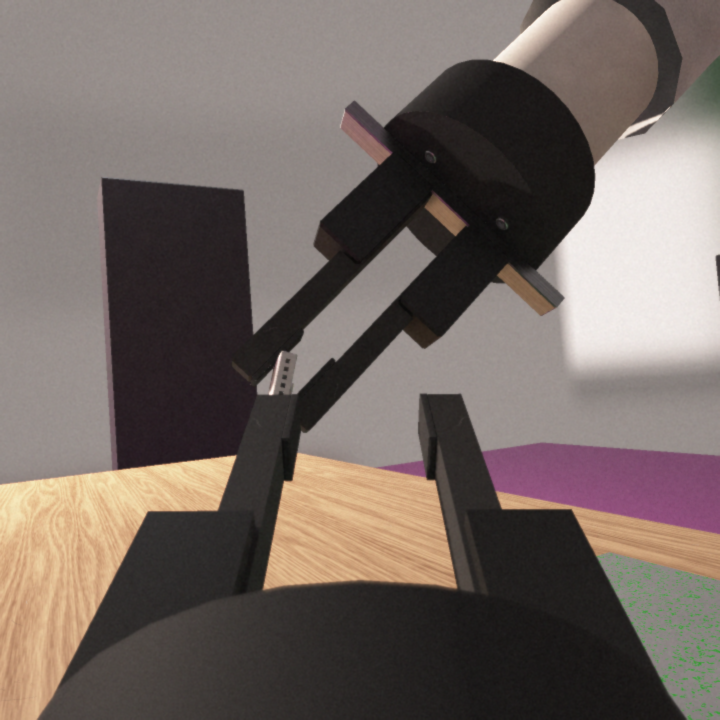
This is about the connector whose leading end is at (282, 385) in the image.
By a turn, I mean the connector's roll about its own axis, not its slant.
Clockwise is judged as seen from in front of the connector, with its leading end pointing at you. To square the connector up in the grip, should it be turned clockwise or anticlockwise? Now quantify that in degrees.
Clockwise, 32.0 degrees

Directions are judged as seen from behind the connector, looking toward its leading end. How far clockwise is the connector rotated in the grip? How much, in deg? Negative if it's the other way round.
+32.0

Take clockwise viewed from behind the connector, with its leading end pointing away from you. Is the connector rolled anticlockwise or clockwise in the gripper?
Clockwise

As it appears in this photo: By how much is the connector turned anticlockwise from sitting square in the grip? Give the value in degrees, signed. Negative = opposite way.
+32.0
